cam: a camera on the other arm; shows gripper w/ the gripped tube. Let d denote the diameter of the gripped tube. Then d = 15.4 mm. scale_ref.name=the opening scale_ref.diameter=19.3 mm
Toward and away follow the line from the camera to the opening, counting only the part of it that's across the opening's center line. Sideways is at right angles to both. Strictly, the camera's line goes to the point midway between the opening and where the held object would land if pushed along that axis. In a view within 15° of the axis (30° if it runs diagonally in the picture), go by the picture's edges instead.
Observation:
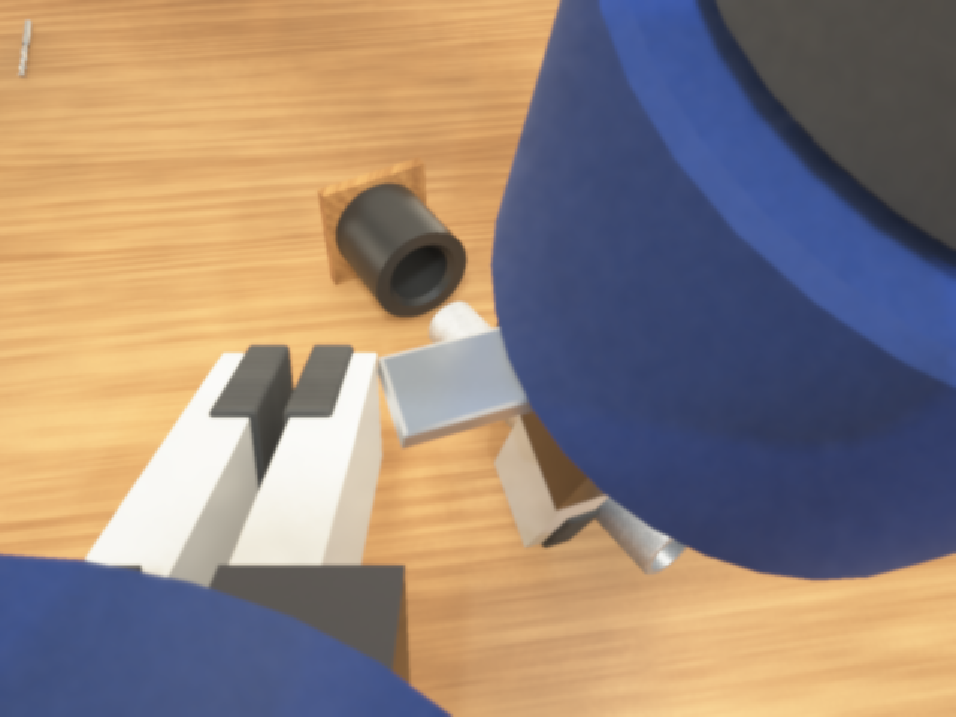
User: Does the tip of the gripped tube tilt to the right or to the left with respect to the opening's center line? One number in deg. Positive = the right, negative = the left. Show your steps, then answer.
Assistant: Tip at x=450, y=323
50 mm back along its center line: x=554, y=431
If it were straight, that would be at x=545, y=436
The difference has a component of 9.4 px to the right
At about 3.82 px/mm, that's 9.4 / 3.82 = 2.5 mm
Its rear end leans asin(2.5 / 50) = 3° that way, so its tip points to the left
So: -3
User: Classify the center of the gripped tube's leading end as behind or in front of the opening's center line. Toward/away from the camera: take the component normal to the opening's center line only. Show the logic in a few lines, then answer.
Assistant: Tip at x=450, y=323, opening at x=422, y=276
Gap along the axis ≈ 20.5 mm
Pushed straight in, it lands at x=417, y=284
Its miss has a component of 3.0 px away from the viewer
Scale that way ≈ 2.23 px/mm
Offset = 3.0 / 2.23 = 1.3 mm
So: Behind
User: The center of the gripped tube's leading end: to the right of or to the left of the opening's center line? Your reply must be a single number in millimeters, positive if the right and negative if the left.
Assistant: -3.0
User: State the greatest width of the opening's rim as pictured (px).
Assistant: 62
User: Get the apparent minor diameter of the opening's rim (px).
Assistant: 43
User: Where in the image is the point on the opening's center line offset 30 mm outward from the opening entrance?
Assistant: x=472, y=334
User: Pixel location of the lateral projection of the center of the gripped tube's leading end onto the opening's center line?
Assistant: x=456, y=314
